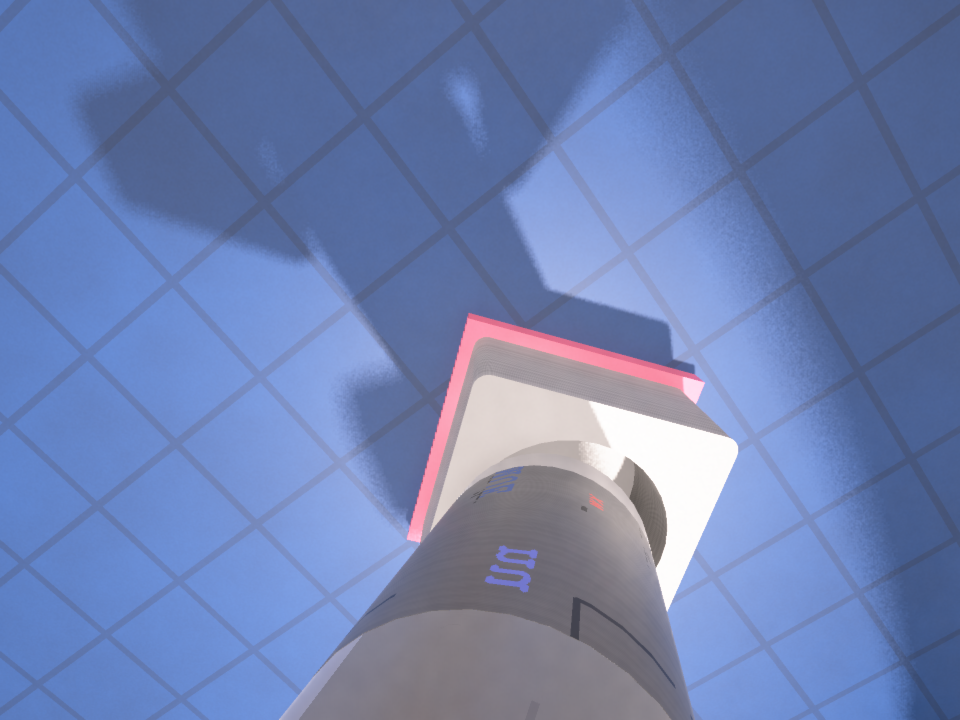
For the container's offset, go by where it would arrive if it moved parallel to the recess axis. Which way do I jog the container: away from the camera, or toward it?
away
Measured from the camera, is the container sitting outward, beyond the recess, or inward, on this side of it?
Inward
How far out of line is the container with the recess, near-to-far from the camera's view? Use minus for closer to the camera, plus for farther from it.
-2.5 mm
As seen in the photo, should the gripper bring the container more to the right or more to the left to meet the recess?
It should bring it more to the right.
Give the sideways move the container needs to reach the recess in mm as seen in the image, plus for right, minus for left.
+4.9 mm
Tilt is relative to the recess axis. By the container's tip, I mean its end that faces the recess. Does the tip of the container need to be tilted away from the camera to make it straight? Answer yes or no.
no
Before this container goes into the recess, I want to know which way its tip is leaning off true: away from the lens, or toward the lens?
Away from the lens
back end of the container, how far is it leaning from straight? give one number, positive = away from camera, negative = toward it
-16°
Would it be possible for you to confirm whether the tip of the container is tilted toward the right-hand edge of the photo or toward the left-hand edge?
It is tilted toward the right-hand edge.
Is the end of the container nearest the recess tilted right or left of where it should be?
right
